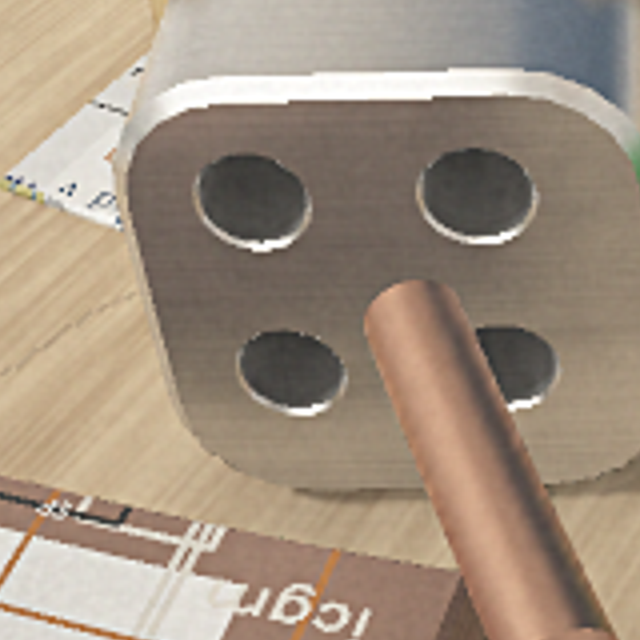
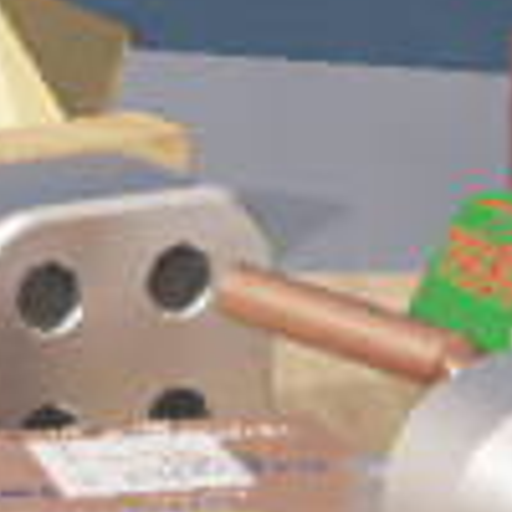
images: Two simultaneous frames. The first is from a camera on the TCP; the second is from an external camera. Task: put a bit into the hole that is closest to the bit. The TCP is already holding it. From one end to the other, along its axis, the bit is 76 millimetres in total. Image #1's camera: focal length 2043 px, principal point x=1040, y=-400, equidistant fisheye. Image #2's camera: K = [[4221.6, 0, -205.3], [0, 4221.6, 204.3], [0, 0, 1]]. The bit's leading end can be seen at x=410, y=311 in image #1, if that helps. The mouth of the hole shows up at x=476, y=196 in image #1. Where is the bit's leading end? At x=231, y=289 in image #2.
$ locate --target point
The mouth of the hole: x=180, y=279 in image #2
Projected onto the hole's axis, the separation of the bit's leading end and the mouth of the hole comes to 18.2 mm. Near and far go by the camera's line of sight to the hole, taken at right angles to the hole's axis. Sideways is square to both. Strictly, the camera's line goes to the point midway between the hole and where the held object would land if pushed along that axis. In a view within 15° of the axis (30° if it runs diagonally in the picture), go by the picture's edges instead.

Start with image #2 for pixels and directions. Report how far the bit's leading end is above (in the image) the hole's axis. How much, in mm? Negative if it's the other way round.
1.5
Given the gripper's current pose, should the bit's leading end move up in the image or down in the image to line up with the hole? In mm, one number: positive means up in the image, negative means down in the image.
-1.5
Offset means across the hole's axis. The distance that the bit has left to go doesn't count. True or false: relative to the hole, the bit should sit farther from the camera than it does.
True
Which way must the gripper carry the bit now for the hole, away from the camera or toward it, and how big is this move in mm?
Away from the camera, 4.8 mm.
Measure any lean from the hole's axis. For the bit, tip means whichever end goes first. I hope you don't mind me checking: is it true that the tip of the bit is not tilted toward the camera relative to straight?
No
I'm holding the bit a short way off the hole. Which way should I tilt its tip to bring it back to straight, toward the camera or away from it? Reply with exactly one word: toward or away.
away
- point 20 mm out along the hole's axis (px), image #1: x=463, y=362
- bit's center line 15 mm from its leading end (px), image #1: x=471, y=458
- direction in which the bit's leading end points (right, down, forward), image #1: [-0.49, -0.40, 0.78]
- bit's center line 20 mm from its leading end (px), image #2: x=361, y=333
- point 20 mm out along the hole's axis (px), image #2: x=263, y=317
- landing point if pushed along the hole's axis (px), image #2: x=156, y=255
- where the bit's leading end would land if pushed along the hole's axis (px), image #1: x=427, y=162
